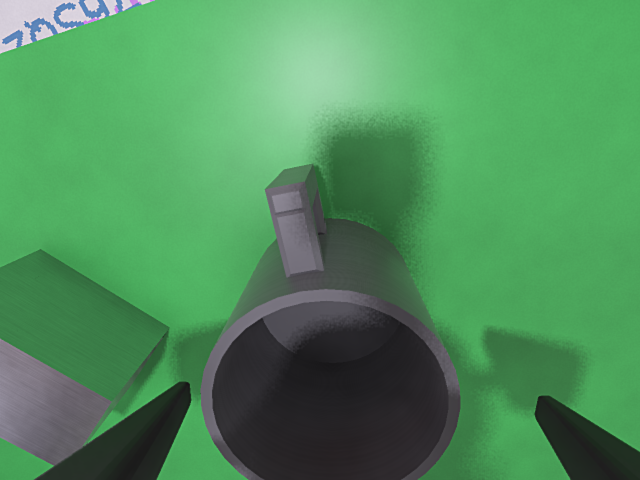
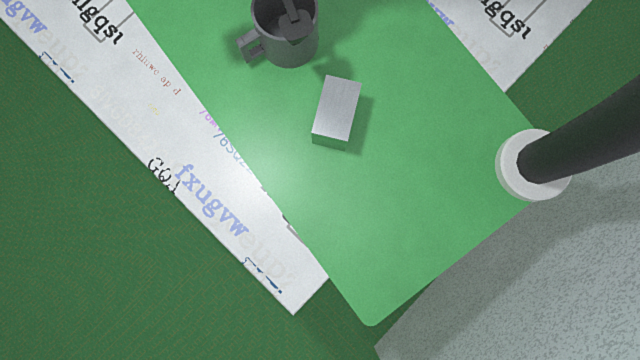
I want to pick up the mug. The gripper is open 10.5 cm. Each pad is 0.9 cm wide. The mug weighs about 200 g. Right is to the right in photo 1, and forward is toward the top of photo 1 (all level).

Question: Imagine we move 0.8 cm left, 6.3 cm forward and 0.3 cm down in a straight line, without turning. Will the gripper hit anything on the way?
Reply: No.
